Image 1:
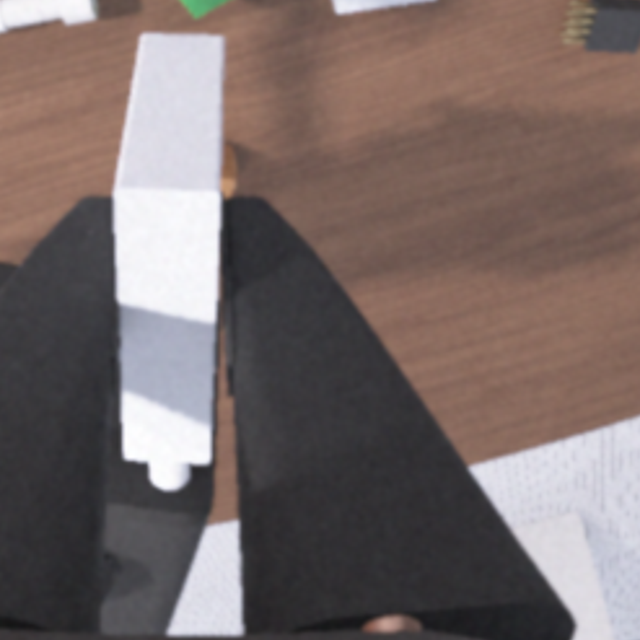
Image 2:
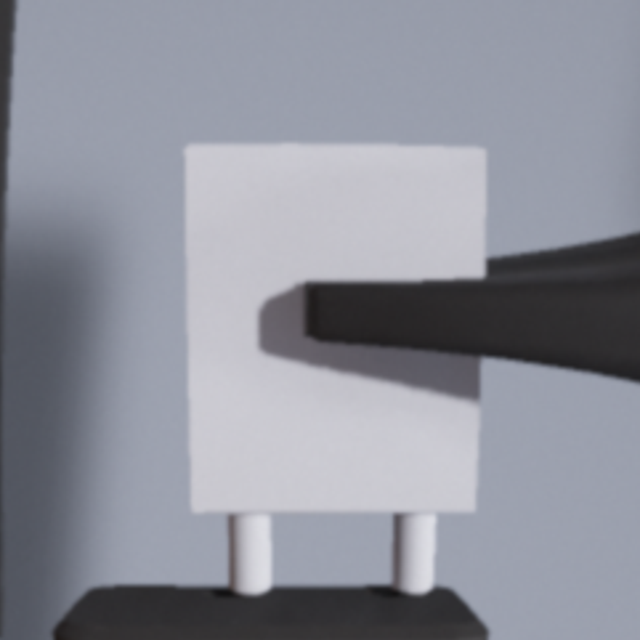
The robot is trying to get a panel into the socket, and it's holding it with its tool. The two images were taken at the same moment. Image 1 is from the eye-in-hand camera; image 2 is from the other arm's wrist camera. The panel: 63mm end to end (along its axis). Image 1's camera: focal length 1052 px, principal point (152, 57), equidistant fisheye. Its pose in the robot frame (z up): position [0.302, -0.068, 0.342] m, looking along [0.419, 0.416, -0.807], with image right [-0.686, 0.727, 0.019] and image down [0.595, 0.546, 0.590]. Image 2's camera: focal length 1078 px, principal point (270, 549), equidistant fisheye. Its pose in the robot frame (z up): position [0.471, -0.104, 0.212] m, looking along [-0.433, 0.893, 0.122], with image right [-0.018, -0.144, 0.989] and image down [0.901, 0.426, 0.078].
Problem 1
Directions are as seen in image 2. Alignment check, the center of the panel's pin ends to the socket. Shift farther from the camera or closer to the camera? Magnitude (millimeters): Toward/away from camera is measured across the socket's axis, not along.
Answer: 0.0 mm
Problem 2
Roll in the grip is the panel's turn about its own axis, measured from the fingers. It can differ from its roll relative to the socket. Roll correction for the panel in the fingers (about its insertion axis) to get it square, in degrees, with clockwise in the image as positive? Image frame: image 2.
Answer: -3.2°
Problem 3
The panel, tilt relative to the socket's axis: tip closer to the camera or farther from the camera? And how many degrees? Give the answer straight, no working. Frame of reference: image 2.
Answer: 9.5° farther
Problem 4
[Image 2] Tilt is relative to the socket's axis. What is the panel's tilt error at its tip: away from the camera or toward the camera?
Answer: The tip is off by 9.5° away from the camera.
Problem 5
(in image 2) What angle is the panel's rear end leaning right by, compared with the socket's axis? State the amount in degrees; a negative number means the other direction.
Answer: 0.2
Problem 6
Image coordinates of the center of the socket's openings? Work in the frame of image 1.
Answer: (176, 408)
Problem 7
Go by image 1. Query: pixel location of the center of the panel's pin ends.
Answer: (174, 421)
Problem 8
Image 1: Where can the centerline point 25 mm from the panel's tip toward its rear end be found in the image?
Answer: (175, 315)
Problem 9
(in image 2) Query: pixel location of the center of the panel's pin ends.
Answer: (330, 588)
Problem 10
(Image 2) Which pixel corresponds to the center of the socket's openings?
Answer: (307, 592)
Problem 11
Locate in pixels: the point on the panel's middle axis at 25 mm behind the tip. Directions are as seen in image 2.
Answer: (332, 422)
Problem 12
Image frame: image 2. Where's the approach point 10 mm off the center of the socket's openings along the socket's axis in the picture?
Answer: (307, 525)
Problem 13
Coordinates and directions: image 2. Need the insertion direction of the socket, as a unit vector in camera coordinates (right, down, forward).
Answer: [0.00, 0.99, 0.16]
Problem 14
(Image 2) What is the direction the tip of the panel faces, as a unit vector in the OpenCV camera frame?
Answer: [0.00, 0.95, 0.32]
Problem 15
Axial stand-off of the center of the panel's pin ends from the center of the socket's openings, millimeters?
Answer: 0.6 mm
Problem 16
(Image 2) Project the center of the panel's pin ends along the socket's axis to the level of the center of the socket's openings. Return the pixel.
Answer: (330, 592)
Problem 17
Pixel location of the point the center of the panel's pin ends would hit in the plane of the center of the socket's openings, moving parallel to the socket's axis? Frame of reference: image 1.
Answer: (173, 423)
